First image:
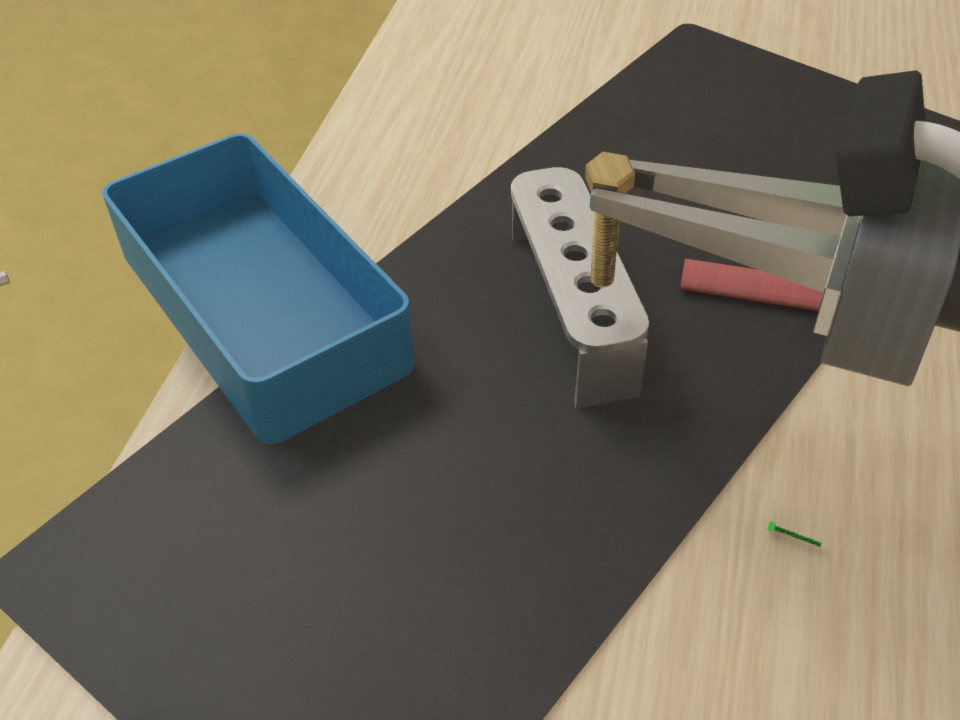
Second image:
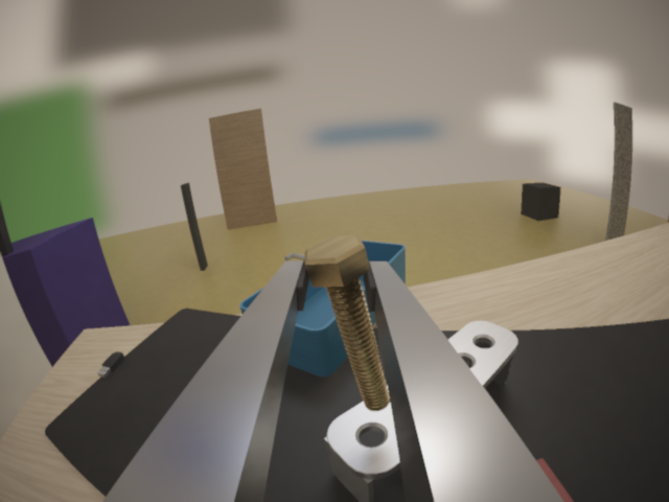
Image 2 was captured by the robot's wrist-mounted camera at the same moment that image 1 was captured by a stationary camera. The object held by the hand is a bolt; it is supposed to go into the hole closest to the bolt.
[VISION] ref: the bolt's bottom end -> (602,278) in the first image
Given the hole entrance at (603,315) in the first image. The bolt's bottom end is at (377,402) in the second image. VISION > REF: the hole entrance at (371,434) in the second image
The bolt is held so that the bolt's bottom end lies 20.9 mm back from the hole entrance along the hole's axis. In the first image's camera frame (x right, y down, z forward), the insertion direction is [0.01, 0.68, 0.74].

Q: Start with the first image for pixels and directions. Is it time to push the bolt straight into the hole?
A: Not yet. Tilt the bolt's back end 9° away from the camera, pivoting on its tip. Shift the bolt 0.0027 m right and 0.0041 m towards the camera. Then guide it straight in.
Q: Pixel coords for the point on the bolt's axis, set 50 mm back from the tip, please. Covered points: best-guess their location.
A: (607,209)
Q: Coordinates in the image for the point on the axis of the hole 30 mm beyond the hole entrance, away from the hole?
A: (608,271)
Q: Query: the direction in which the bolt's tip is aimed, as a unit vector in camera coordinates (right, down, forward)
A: [0.05, 0.56, 0.83]
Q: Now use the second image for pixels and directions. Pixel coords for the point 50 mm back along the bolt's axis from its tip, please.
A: (352,315)
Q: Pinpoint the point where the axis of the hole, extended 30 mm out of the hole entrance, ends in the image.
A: (369,395)
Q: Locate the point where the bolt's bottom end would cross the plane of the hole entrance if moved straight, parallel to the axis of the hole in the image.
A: (377,428)
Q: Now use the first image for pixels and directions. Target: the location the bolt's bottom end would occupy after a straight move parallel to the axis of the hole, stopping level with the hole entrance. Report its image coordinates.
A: (599,309)
